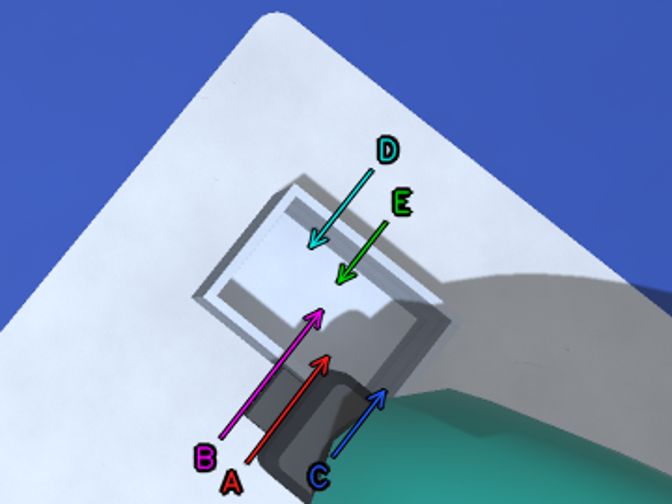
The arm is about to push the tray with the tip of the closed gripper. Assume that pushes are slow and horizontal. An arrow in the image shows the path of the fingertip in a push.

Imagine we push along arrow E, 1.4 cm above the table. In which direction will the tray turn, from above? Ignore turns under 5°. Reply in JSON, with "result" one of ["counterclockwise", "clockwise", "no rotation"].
{"result": "no rotation"}

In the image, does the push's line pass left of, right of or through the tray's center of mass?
Through it

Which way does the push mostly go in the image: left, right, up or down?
down
